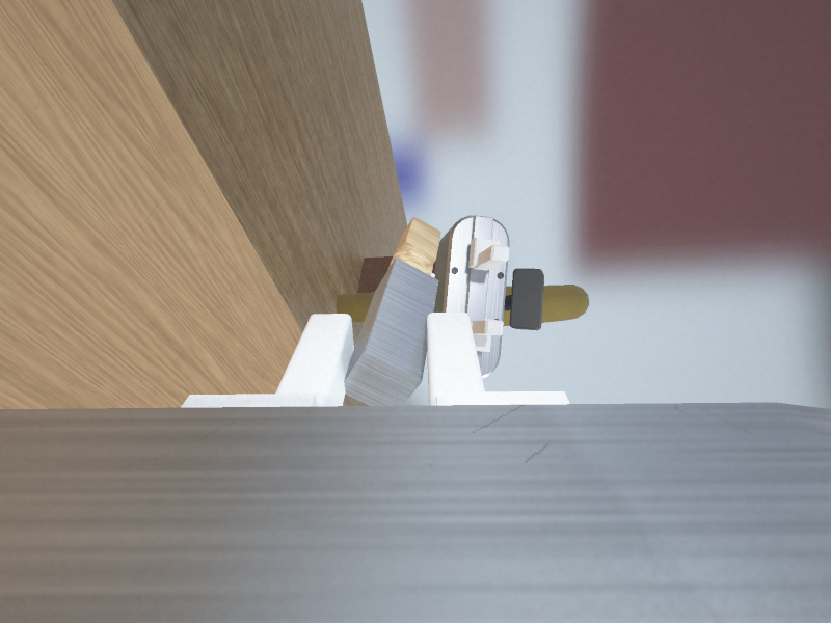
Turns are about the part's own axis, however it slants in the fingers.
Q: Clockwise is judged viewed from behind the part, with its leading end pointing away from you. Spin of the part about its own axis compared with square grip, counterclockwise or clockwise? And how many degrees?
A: Clockwise, 29 deg

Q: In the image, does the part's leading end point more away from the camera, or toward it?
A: Away
